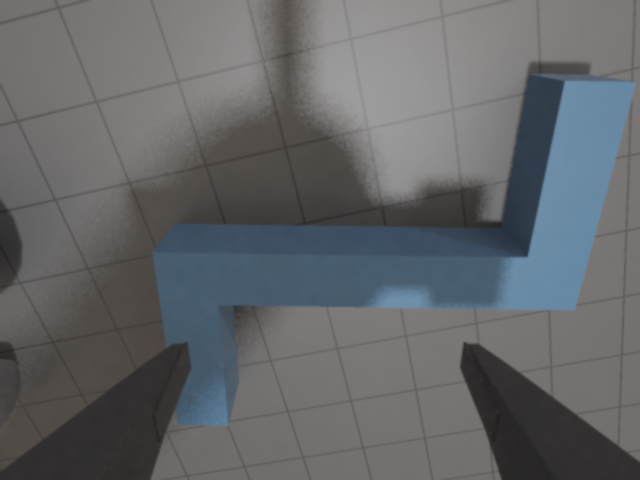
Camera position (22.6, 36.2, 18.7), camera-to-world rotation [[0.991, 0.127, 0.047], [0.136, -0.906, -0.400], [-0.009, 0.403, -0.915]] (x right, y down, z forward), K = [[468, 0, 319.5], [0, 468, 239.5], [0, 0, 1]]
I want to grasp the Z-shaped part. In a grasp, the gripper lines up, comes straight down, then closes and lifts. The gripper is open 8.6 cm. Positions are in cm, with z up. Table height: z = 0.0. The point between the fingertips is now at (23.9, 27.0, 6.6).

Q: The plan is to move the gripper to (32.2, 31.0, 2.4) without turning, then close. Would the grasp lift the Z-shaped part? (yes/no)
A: yes

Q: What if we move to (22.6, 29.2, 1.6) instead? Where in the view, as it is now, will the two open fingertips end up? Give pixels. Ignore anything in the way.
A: (191, 226) and (409, 225)
